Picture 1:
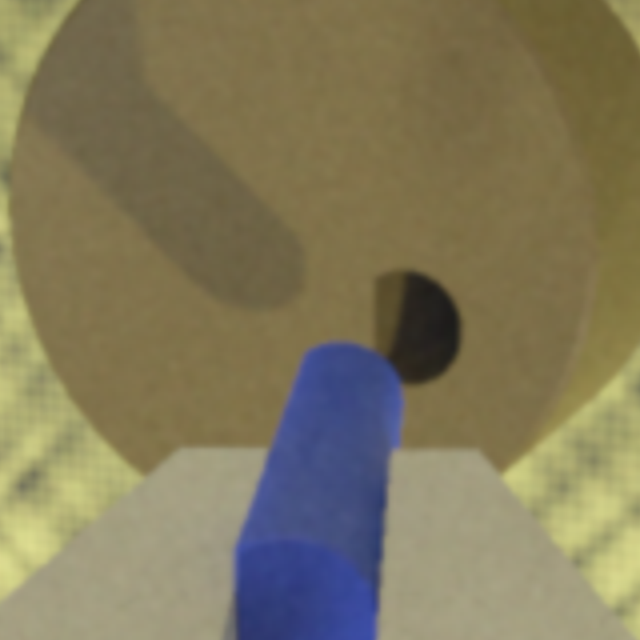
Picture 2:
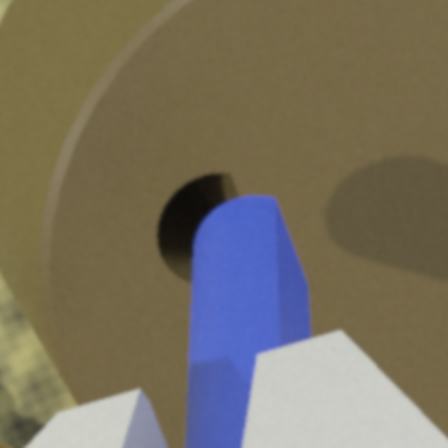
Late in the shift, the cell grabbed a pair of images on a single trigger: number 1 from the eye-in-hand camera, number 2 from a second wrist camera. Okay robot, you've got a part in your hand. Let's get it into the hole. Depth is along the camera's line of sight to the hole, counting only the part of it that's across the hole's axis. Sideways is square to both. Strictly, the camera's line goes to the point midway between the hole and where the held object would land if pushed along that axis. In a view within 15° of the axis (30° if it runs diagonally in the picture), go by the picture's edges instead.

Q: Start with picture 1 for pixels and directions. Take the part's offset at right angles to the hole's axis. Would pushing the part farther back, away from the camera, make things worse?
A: Yes
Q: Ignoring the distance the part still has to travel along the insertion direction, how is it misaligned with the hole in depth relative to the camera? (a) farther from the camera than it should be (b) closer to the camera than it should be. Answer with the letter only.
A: a
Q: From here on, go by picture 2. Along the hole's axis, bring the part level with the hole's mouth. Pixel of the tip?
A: [205, 194]
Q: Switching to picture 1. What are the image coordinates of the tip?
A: [341, 401]
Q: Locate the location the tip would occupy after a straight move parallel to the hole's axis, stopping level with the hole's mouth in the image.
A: [402, 365]
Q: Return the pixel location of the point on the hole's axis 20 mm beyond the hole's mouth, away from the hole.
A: [334, 366]
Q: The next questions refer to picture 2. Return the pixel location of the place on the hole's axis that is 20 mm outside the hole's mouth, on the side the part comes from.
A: [276, 298]
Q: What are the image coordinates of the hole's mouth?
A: [214, 229]
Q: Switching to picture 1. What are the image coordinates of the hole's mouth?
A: [406, 328]
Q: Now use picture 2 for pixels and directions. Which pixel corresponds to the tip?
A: [257, 250]
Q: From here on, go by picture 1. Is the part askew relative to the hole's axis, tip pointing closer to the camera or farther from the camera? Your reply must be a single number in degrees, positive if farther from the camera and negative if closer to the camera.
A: +17
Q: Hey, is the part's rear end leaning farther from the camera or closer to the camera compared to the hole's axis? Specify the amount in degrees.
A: Closer, 17°
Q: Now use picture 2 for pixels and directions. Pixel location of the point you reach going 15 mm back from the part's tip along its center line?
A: [258, 329]
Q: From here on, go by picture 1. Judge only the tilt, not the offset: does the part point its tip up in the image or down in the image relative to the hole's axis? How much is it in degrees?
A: Up, 9°
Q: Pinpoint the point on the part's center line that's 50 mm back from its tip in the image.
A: [305, 550]
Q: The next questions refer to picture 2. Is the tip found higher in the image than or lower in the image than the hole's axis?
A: Higher
